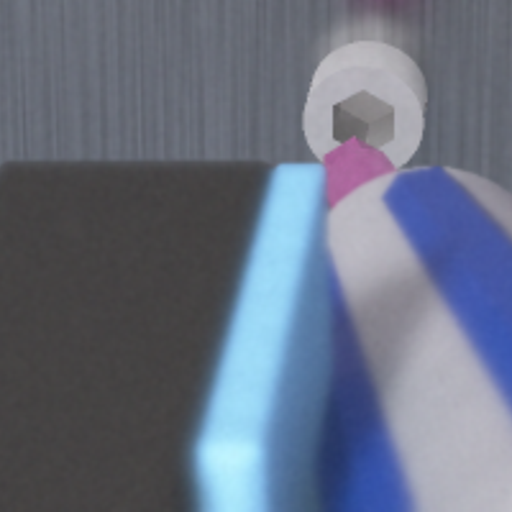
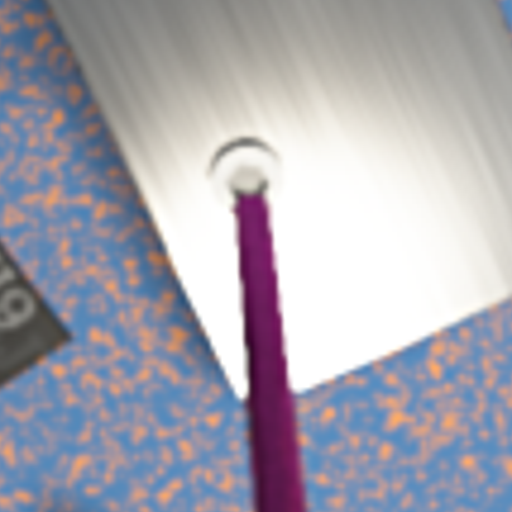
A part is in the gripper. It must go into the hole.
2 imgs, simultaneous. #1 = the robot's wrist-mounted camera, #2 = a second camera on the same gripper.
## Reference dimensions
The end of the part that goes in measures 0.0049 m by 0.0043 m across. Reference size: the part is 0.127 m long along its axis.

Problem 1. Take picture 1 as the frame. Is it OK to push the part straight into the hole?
Not yet. Swing the part's rear end 4° left and 20° away from the camera, pivoting on its tip. Move the part 1 mm away from the camera. Then guide it straight in.
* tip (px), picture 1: (354, 171)
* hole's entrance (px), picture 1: (363, 122)
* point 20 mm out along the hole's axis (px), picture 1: (339, 242)
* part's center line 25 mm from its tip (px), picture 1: (376, 211)
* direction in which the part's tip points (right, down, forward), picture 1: [-0.14, 0.08, 0.99]
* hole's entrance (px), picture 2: (248, 183)
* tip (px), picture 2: (252, 207)
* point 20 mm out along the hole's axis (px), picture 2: (255, 225)
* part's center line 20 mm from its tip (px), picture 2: (262, 316)
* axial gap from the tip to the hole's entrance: 10 mm
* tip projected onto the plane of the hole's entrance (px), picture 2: (248, 188)
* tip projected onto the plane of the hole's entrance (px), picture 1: (365, 116)
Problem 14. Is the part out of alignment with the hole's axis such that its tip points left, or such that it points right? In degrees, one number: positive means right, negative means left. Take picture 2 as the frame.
-1
